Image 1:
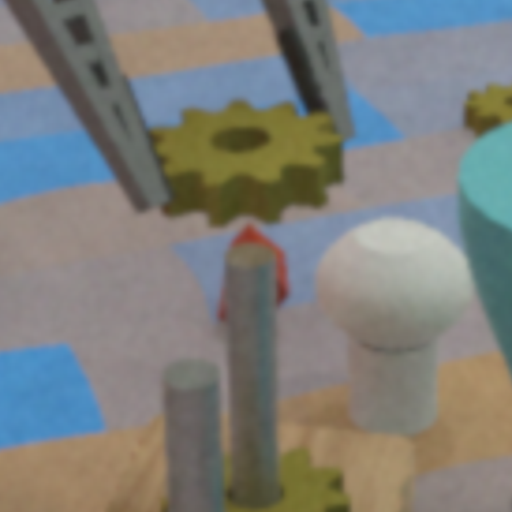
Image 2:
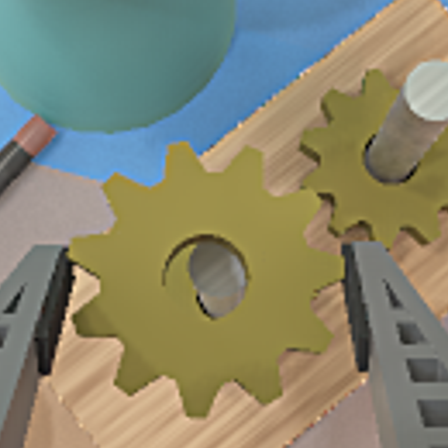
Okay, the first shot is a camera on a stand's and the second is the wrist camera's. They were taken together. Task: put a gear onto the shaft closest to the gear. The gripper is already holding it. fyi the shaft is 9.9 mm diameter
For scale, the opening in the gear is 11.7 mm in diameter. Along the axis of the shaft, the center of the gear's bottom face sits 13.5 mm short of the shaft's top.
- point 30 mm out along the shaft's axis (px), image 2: (215, 241)
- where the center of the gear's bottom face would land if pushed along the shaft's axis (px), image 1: (244, 245)
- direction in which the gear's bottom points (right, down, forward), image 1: [0.07, 0.92, 0.39]
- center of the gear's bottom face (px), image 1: (243, 181)
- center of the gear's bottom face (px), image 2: (205, 282)
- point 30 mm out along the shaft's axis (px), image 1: (246, 108)
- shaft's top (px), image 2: (219, 265)
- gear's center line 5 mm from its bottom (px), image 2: (206, 279)
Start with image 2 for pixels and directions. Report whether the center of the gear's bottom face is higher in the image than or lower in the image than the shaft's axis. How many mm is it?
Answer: 3.8 mm lower
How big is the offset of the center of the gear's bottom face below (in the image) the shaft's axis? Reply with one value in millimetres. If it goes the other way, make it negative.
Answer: 3.8
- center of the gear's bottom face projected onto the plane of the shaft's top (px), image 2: (208, 290)
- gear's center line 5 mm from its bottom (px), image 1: (241, 157)
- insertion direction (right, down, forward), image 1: [0.03, 0.93, 0.36]
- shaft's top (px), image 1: (249, 255)
